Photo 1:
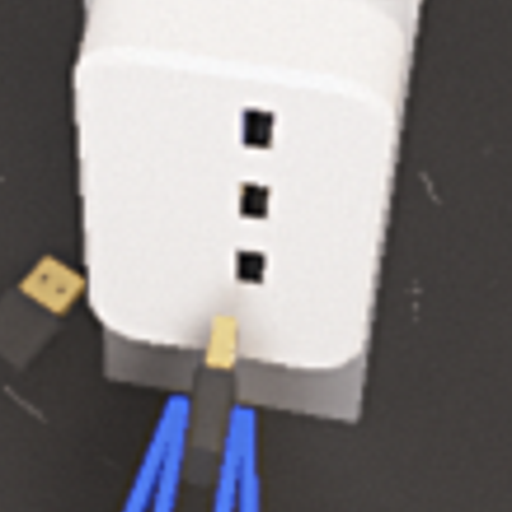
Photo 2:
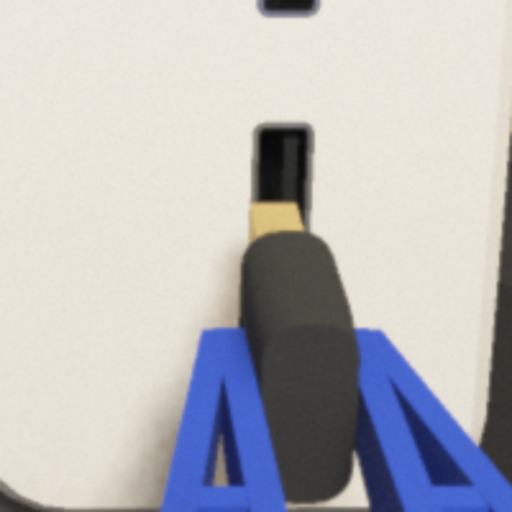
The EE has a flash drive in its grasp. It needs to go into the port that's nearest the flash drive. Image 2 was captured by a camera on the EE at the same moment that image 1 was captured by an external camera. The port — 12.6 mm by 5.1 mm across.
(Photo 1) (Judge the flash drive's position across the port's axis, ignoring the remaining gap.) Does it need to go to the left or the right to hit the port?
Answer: right

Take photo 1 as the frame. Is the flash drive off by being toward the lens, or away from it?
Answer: Away from the lens, 2.0 mm.

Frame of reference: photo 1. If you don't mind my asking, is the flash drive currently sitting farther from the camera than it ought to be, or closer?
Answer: farther

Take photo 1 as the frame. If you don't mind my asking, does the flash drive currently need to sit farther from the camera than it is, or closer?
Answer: closer
